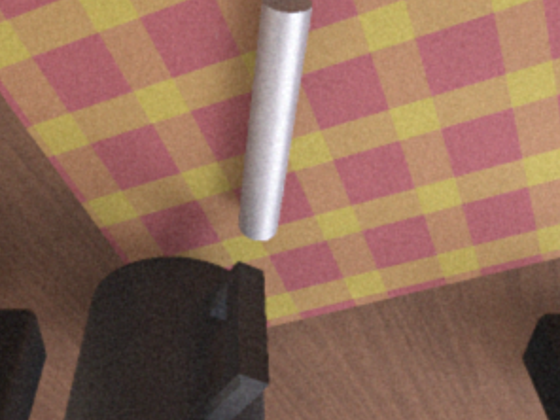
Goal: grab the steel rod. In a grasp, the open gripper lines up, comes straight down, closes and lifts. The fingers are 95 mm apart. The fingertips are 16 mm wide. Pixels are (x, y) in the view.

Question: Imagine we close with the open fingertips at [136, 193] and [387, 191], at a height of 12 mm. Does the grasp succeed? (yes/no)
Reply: no
